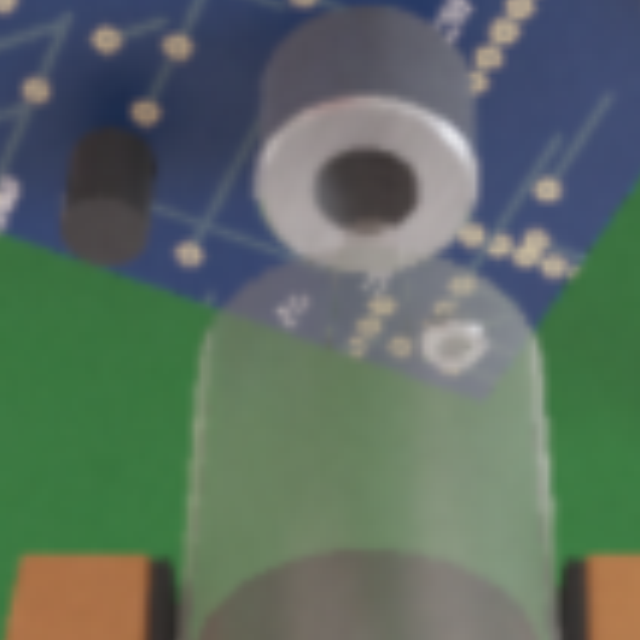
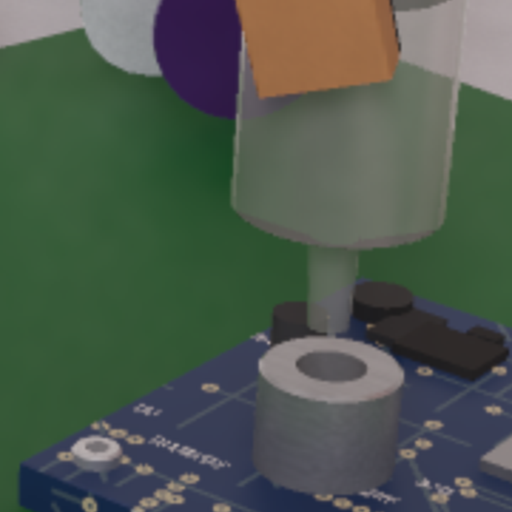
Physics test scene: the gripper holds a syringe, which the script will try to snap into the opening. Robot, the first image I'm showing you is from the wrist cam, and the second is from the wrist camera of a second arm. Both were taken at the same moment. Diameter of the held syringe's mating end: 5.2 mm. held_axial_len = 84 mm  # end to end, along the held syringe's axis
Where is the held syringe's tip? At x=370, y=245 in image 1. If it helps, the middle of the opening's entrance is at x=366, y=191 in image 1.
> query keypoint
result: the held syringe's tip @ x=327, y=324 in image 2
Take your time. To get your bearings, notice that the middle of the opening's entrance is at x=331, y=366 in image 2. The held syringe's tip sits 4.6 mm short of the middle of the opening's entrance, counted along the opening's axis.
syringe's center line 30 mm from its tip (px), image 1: x=369, y=588
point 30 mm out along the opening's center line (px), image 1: x=364, y=518
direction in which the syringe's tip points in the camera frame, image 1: [0.00, -0.73, 0.69]
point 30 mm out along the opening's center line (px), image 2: x=357, y=83
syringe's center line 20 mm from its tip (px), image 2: x=344, y=136
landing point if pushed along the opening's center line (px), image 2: x=324, y=366
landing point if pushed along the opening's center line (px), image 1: x=371, y=200
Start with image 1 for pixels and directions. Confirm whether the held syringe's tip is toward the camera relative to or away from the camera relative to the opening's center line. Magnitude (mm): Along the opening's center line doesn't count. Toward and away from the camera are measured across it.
away, 0.7 mm
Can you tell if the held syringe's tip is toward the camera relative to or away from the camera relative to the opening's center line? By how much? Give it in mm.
away, 0.7 mm
